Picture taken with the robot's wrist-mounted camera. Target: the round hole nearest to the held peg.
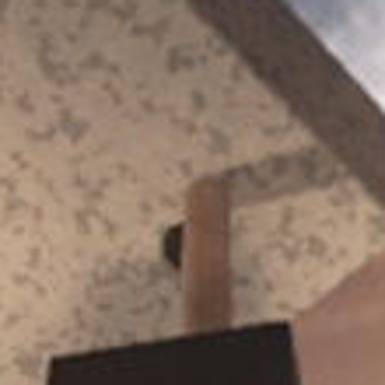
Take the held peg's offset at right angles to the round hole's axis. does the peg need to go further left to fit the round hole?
yes
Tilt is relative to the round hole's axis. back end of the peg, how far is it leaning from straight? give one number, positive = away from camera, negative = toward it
+1.8°
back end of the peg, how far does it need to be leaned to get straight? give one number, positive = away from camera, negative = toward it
-1.8°
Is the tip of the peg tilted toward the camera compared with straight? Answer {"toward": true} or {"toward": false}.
{"toward": true}
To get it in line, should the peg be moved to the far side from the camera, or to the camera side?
To the far side from the camera, 5.2 mm.
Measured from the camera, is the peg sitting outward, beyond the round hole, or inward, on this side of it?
Inward
